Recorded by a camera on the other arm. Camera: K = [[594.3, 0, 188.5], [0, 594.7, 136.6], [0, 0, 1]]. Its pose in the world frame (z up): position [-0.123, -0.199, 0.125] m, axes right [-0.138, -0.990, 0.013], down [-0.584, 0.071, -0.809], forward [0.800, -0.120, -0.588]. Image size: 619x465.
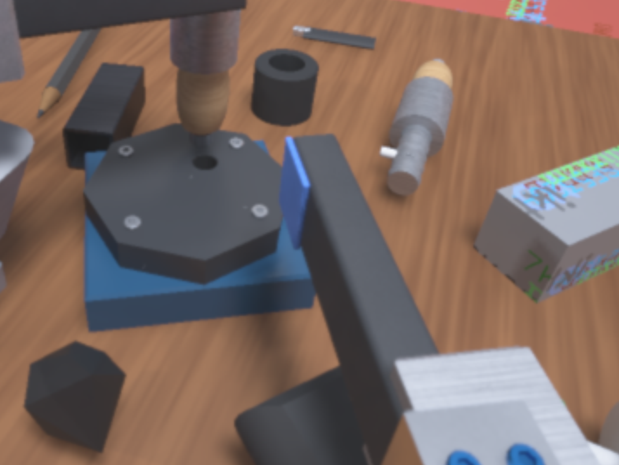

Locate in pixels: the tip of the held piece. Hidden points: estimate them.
[201, 141]
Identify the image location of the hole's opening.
[204, 161]
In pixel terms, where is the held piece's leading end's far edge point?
[201, 134]
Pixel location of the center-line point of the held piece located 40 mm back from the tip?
[204, 34]
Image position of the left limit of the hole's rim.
[192, 161]
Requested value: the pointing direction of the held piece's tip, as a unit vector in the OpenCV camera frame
[-0.01, 0.81, 0.59]
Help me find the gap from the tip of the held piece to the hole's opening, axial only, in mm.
3 mm
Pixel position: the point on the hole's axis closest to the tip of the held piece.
[205, 155]
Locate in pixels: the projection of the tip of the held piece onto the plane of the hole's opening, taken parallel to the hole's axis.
[200, 147]
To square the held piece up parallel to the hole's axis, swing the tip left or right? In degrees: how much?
0 degrees
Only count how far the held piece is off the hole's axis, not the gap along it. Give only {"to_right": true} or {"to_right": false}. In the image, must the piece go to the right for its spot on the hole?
{"to_right": true}
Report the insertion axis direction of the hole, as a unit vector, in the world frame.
[0.00, 0.00, -1.00]
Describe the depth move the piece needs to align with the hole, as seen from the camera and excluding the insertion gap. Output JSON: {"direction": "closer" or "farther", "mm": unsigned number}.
{"direction": "closer", "mm": 8}
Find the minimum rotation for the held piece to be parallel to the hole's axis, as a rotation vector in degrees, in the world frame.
[0, 0, 0]
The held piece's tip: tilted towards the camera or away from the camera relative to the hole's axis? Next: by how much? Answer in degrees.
0 degrees
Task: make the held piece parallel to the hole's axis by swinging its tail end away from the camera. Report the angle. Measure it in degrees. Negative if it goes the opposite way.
0
